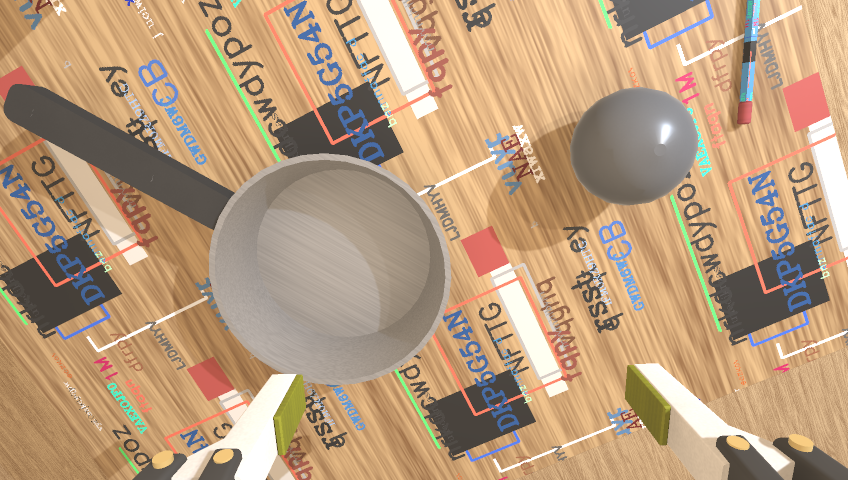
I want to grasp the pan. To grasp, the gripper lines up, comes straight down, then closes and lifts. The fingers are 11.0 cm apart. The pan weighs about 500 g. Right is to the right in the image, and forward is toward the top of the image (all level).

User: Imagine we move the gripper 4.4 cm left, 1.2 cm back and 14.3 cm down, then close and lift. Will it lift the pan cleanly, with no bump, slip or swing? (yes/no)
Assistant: no

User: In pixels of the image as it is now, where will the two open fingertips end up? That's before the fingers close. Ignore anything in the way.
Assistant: [298, 285] and [462, 279]

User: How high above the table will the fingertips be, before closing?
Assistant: 1.6 cm

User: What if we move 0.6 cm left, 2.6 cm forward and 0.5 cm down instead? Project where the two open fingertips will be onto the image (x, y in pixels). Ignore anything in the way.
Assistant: [287, 314] and [609, 304]

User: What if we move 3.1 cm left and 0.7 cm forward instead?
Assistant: [213, 372] and [536, 362]
